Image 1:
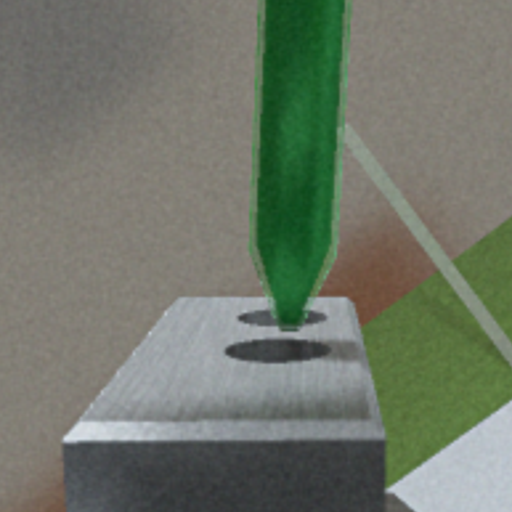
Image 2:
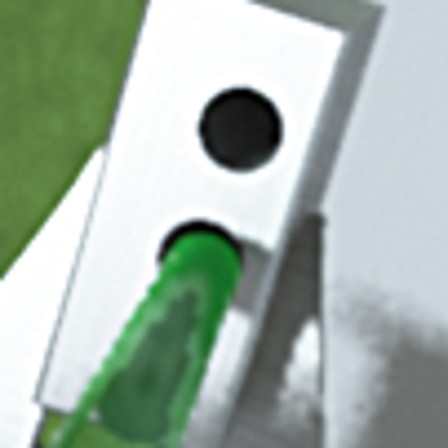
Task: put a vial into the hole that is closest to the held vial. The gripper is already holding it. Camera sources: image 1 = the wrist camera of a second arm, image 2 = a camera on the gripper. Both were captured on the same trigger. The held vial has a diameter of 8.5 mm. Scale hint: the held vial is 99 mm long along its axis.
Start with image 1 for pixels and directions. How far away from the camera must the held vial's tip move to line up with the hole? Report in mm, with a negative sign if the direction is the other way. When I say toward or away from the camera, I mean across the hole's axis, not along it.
-1.1
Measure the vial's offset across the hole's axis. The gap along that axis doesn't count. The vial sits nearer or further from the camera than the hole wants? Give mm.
Further, 1.1 mm.
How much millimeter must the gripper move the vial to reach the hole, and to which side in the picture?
1.1 mm to the left
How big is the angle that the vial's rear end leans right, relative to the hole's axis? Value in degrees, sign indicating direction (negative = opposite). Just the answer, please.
3
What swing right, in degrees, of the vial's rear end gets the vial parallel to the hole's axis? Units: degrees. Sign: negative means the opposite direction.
-3
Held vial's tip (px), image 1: (288, 329)
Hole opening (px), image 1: (277, 350)
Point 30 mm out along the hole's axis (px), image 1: (274, 27)
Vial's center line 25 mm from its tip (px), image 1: (302, 65)
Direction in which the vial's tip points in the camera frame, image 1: [-0.06, 0.98, 0.19]
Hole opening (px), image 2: (199, 261)
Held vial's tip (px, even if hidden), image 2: (209, 257)
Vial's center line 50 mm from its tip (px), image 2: (149, 381)
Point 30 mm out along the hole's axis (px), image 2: (150, 320)
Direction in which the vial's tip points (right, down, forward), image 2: [0.08, -0.19, 0.98]
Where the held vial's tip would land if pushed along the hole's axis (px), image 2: (211, 254)
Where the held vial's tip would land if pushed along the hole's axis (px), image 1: (289, 347)
